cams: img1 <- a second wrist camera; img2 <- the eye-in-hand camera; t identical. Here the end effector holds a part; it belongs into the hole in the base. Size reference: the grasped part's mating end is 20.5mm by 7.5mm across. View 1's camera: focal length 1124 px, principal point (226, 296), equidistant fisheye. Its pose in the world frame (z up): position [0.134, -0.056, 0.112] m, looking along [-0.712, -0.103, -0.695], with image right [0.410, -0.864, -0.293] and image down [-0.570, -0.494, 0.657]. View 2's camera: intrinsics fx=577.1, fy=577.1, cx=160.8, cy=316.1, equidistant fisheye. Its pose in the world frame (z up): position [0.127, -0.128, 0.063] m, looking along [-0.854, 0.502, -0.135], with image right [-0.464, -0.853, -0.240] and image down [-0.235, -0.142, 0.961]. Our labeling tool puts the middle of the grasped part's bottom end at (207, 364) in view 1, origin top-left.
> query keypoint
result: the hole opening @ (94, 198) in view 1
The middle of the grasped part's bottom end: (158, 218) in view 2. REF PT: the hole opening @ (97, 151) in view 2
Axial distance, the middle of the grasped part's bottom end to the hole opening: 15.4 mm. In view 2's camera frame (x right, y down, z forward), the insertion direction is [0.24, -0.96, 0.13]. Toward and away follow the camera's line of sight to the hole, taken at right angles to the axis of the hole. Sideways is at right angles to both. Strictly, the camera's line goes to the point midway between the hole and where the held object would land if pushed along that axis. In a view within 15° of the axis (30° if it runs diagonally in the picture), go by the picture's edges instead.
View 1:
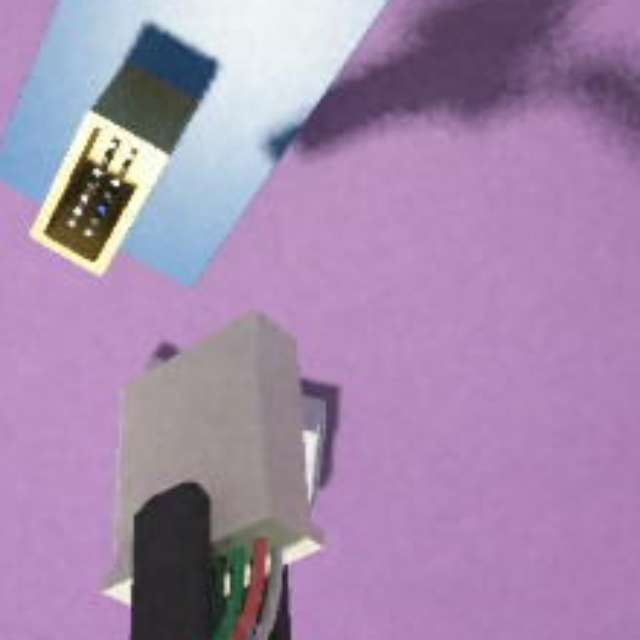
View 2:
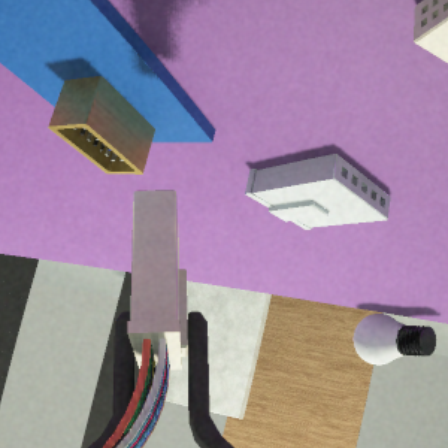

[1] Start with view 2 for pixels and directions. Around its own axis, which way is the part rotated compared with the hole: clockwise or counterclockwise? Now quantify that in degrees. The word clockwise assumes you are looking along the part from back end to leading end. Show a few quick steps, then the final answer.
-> Across its leading end, its midline runs from (138, 219) to (177, 217)
Matched to the hole, that would run from (140, 222) to (175, 213)
So it's rolled about 24° clockwise
=> Clockwise, 24°
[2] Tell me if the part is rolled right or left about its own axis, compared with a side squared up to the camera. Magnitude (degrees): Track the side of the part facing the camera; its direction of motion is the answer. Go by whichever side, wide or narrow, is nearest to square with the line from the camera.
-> Left, 3°
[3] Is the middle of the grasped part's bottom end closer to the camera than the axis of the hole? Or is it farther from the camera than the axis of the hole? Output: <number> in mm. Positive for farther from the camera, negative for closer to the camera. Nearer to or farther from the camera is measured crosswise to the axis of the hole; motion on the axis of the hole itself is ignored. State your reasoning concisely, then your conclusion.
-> View 2: leading end at (158, 218), hole at (97, 151)
View 1: leading end at (207, 364), hole at (94, 198)
Let g be the gap along the axis, d the offset away from view 2's camera, and s the offset to the right in view 2
s ≈ 15.5 mm
In view 2 it looks 8.8 mm out along the axis: 0.93 g + 0.37 d - 0.02 s = 8.8
In view 1 it looks 20.4 mm across the axis (right is positive): -0.56 d + 0.83 s = 20.4
Solving: g = 15.1 mm, d = -13.5 mm
=> -13.5
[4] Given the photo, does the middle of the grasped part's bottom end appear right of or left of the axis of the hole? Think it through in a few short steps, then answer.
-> Leading end at (158, 218), hole at (97, 151)
Gap along the axis ≈ 15.4 mm
Pushed straight in, it lands at (176, 146)
Its miss has a component of 74.9 px right
Scale that way ≈ 4.83 px/mm
Offset = 74.9 / 4.83 = 15.5 mm
=> Right
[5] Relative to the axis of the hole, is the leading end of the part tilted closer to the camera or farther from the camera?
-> Farther
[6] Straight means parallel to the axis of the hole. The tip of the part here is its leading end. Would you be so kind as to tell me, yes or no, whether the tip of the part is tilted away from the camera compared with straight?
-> Yes
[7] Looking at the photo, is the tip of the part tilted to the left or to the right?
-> To the left.
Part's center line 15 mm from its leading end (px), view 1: (208, 475)
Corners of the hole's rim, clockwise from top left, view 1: (95, 124), (154, 157), (94, 264), (41, 234)
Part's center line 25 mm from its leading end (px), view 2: (157, 345)
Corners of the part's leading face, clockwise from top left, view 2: (133, 189), (176, 188), (179, 243), (142, 243)
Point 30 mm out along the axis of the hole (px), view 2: (59, 282)
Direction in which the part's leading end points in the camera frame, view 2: [0.00, -0.94, 0.35]
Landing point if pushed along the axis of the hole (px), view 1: (245, 275)
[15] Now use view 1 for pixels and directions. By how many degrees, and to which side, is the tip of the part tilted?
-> 18° to the left
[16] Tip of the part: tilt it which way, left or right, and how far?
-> 18° to the right
